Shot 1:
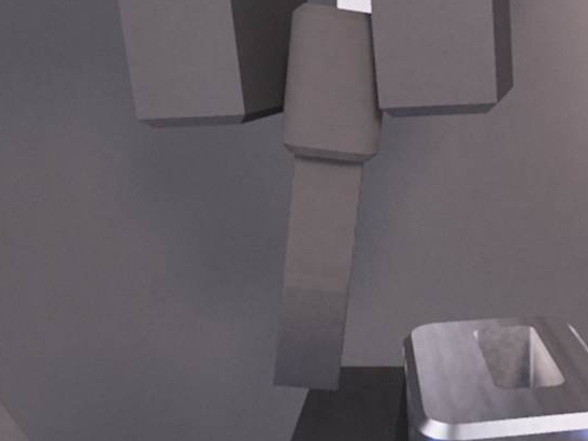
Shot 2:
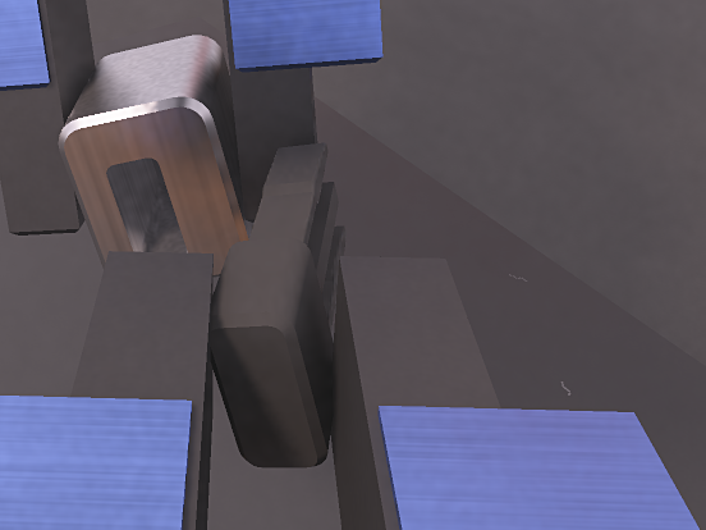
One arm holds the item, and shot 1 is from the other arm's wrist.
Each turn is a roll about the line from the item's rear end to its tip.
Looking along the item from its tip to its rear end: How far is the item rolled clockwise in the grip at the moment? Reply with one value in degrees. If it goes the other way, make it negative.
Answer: 15
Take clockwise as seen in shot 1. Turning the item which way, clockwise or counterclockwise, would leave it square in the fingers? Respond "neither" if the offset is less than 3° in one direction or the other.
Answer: clockwise
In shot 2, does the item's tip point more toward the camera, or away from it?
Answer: away
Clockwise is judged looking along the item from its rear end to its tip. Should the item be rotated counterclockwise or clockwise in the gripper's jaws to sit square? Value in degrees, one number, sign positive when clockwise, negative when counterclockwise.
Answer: 15
